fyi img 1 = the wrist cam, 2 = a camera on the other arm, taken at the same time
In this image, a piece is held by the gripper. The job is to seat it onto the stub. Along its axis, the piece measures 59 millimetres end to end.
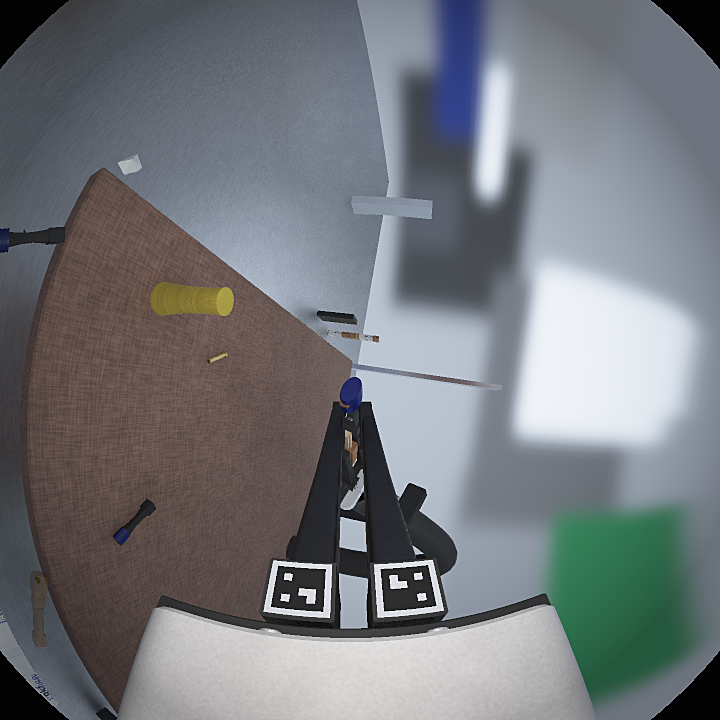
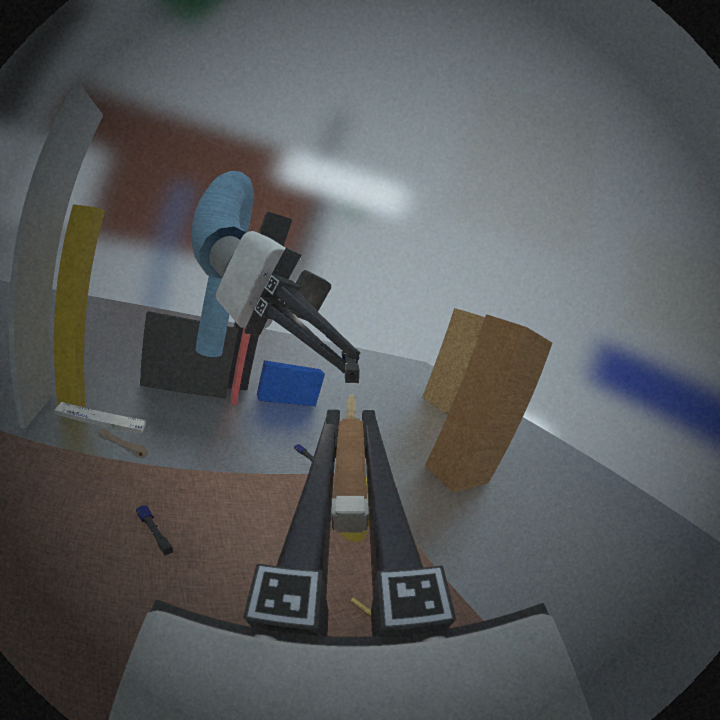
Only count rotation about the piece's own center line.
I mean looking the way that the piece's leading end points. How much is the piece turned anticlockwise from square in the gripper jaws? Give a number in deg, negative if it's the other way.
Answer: -27
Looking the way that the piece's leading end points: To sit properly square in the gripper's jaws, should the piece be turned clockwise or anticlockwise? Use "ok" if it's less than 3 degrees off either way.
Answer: Anticlockwise
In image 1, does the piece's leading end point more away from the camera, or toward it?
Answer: Away
